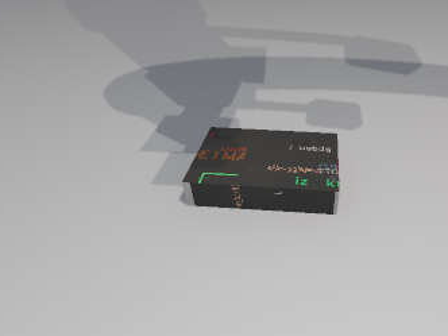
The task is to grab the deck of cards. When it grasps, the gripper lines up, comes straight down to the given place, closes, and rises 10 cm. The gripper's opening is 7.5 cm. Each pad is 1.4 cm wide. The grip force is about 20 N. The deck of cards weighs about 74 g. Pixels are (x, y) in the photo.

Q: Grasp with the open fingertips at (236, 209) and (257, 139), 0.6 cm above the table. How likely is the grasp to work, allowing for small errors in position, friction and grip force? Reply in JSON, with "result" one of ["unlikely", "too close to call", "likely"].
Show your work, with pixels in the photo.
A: Way in: clear.
The fingers overlap it by 1.2 cm from their tips.
Width at the pads: 6.1 cm
Once gripped, the pads press on it head-on.
Weight: about 74 g
Center of mass: (267, 166), 1.3 cm horizontally from the middle of where it's gripped
The pads can hold that.
Answer: {"result": "likely"}
